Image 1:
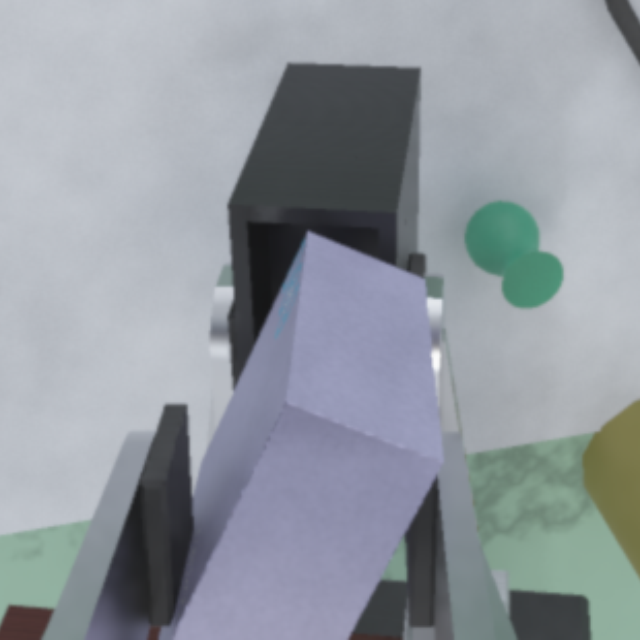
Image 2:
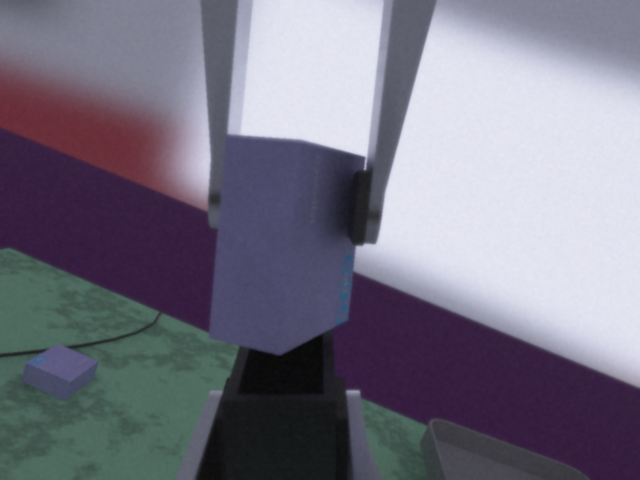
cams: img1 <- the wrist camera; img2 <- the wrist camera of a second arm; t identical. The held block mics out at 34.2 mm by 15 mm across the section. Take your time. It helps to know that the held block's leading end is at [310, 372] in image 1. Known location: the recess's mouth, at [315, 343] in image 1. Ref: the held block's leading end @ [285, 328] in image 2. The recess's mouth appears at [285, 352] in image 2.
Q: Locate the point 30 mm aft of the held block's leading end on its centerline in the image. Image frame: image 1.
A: [294, 527]
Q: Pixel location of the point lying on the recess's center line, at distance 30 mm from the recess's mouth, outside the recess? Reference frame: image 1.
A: [273, 519]
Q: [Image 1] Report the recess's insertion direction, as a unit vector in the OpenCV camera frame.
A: [0.10, -0.45, 0.89]
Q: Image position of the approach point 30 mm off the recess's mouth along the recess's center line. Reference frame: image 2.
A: [283, 213]
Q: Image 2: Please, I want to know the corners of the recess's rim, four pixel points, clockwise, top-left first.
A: [257, 320], [322, 320], [323, 394], [236, 394]
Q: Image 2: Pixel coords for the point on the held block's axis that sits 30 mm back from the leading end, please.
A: [300, 184]
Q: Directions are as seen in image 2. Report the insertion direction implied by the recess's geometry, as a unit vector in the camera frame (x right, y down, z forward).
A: [0.00, 0.97, 0.25]
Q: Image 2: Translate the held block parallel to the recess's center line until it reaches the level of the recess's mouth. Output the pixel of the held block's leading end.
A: [286, 352]
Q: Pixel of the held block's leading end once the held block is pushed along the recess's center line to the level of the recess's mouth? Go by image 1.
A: [316, 345]
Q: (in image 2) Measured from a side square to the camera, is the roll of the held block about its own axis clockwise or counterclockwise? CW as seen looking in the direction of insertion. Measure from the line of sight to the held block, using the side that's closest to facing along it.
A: Clockwise
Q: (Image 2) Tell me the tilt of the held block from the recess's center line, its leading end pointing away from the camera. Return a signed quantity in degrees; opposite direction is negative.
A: -8
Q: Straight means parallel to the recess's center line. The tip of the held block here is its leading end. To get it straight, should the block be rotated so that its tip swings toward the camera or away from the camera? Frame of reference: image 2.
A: Away from the camera
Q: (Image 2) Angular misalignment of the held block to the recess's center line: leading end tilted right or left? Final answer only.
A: Left
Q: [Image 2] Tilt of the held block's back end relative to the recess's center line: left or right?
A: Right
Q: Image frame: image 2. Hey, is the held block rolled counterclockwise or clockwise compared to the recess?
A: Clockwise
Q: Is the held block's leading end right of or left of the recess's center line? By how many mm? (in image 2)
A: Right, 0.1 mm
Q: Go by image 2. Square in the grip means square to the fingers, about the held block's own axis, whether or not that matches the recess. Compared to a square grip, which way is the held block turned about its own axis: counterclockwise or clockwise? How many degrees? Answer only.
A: Clockwise, 24°
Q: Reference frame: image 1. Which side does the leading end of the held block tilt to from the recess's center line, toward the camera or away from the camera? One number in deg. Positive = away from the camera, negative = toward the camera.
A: 10
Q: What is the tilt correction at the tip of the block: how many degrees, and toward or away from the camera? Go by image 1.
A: 10° toward the camera
